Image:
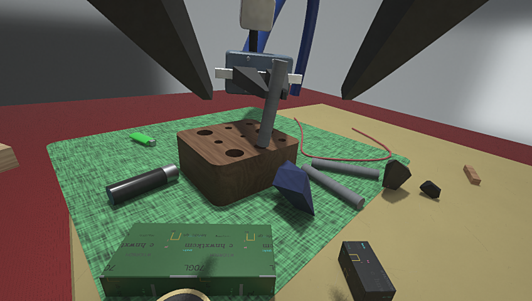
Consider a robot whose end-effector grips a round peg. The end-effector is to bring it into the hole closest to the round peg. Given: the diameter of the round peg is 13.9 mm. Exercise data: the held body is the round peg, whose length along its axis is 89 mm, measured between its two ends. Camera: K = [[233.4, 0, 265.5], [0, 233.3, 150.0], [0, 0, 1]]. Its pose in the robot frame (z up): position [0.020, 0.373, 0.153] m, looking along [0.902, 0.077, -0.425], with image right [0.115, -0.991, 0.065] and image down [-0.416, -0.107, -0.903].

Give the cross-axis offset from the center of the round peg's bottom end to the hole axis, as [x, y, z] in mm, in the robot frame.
[9.9, 3.8, 0.0]
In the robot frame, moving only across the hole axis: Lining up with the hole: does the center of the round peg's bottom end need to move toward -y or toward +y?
+y
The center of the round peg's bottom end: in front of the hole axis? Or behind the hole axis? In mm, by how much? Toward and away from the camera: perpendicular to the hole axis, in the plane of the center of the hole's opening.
Can't tell exactly from this view: somewhere between 14.0 mm in front and 2.0 mm in front. A closer look or another angle would help.
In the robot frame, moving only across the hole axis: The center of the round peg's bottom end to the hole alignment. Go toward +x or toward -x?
+x
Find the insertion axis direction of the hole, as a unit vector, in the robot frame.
[0.00, 0.00, -1.00]
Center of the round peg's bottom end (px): (262, 144)
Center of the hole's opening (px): (260, 146)
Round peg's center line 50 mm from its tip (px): (272, 100)
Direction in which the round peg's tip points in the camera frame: [-0.20, 0.89, 0.42]
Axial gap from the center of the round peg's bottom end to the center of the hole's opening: 6.5 mm
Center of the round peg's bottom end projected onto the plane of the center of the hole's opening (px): (262, 149)
